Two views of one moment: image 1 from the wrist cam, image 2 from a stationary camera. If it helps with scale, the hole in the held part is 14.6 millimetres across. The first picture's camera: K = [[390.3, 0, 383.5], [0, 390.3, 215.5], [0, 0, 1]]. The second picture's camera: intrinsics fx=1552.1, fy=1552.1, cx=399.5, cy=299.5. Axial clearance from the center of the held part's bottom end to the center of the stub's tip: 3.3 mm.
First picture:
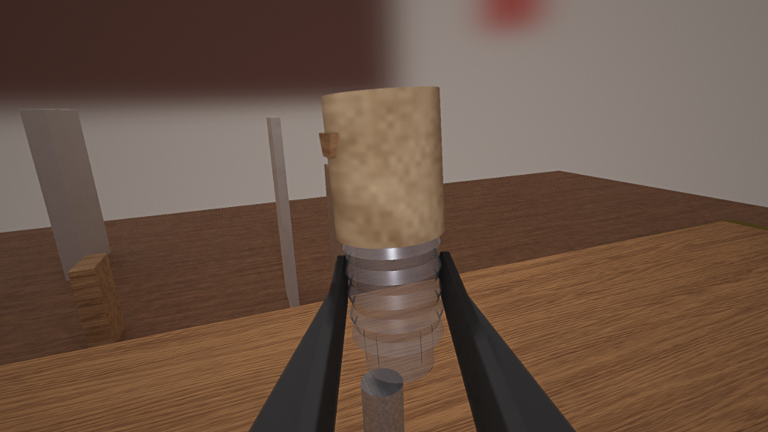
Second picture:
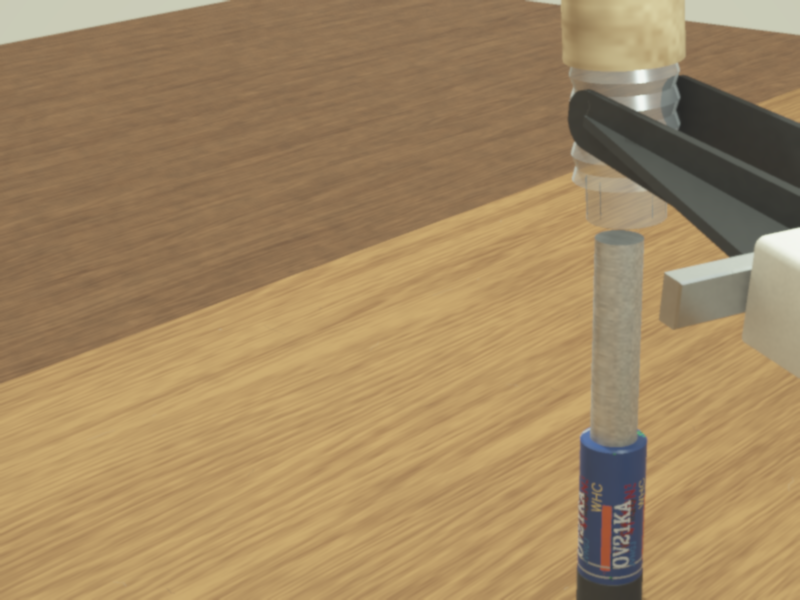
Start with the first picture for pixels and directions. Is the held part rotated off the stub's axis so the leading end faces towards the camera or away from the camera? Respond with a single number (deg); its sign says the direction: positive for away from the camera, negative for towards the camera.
-1
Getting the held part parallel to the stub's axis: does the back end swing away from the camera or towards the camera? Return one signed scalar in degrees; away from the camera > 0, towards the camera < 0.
-1
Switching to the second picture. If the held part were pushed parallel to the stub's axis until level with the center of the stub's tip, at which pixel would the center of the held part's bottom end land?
x=626, y=228
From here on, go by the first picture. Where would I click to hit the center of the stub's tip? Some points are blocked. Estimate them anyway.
x=381, y=381
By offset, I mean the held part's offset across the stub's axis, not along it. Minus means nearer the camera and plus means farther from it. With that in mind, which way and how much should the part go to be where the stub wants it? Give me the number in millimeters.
-5.5 mm
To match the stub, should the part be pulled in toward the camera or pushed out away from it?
Pulled in
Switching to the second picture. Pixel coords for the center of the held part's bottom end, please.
x=626, y=217
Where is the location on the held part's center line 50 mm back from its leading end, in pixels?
x=623, y=39
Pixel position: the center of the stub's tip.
x=619, y=237
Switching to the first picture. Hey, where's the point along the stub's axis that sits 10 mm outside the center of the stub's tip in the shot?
x=380, y=354
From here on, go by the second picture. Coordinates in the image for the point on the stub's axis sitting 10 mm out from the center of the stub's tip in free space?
x=620, y=202
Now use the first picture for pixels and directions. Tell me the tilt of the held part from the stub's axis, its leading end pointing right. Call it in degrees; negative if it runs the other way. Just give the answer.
2
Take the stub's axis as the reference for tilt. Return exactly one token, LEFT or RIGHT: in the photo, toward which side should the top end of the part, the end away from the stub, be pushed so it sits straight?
RIGHT
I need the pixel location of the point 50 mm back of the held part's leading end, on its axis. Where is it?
x=389, y=215
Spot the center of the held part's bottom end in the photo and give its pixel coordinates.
x=400, y=361
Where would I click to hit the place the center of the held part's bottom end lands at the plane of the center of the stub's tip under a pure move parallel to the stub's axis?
x=400, y=370
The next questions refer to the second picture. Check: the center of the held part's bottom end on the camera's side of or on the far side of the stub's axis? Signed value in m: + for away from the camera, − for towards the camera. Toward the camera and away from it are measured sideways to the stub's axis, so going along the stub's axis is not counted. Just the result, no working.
0.0080
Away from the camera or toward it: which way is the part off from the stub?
away
